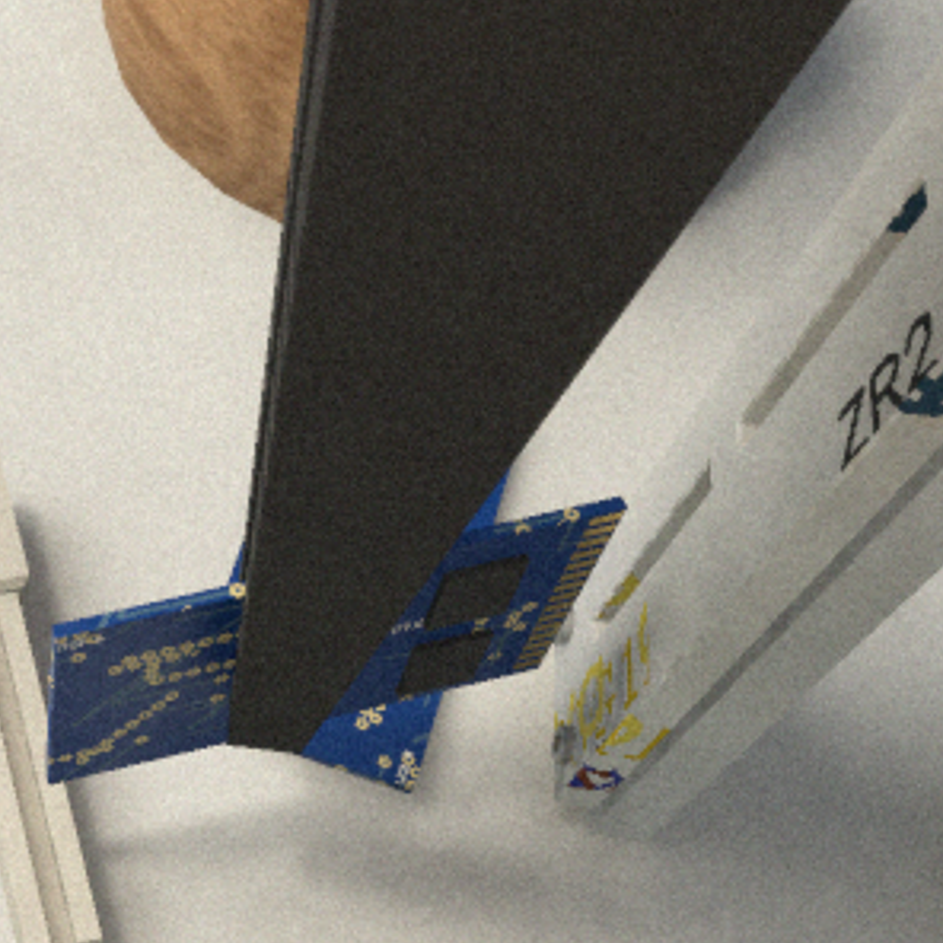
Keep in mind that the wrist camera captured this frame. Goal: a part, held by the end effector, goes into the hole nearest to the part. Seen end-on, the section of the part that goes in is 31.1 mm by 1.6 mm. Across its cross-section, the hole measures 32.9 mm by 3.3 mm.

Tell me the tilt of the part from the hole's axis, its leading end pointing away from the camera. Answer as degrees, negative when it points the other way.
+12

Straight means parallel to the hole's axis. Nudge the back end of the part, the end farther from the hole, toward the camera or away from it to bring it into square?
Away from it

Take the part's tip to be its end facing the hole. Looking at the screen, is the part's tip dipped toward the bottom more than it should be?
No

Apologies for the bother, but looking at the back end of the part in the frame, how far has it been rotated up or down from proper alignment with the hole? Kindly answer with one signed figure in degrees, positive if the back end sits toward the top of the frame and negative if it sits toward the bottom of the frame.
-19°

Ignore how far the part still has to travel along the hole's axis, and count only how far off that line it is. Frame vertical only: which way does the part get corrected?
Toward the top

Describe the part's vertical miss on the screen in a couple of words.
Too far down

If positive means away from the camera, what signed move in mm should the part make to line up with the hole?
+1.6 mm

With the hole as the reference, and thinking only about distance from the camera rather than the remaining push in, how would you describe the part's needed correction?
Further from the camera
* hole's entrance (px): (645, 560)
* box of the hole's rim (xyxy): [591, 461, 710, 644]
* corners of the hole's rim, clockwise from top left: (708, 461), (710, 488), (591, 644), (591, 620)
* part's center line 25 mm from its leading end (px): (367, 637)
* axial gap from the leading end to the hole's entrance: 7.3 mm
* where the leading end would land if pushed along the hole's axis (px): (643, 596)
